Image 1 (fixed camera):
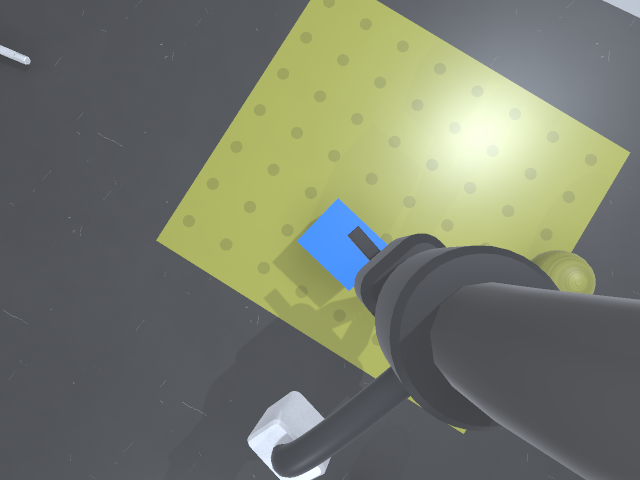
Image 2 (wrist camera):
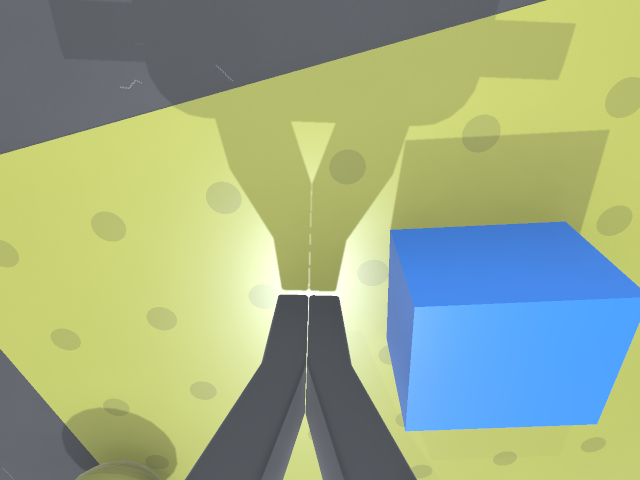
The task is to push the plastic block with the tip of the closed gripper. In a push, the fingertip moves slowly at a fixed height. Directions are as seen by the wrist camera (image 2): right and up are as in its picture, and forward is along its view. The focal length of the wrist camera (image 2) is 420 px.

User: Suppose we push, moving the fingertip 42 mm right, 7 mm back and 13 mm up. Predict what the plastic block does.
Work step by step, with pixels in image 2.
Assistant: The push goes from [308, 321] to [446, 283].
In image 2, it goes mostly right.
The center of mass is at [488, 322]. Projected to the push's height, it's at [484, 313].
The push's line passes above the center of mass.
Pushing right, above the center of mass, turns it clockwise.
Answer: It slides, and turns clockwise by about 15° (seen from above).

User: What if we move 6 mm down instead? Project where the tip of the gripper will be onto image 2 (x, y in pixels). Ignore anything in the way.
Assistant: [308, 341]

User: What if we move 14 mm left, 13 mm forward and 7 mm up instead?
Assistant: [267, 293]

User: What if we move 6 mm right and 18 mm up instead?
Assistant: [326, 264]

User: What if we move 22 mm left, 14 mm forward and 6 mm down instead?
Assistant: [246, 330]

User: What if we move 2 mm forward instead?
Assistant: [308, 320]
